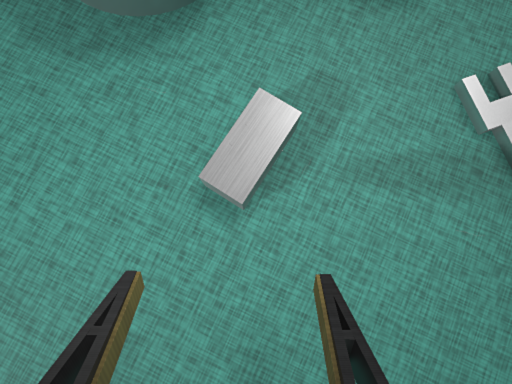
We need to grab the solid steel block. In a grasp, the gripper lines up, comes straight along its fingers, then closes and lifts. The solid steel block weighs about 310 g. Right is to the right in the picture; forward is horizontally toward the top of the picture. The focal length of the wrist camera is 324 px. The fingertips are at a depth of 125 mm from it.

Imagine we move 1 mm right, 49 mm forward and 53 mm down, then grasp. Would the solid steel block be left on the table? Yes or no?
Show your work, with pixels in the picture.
Open fingertips: [181, 182] and [296, 184]
Their height above the table: 8 mm
Way in: clear.
The fingers overlap it by 21 mm from their tips.
Width at the pads: 32 mm
Once gripped, the pads press on it about 15° from head-on.
Weight: about 310 g
Center of mass: [251, 150]
The pads can hold that.
Answer: No
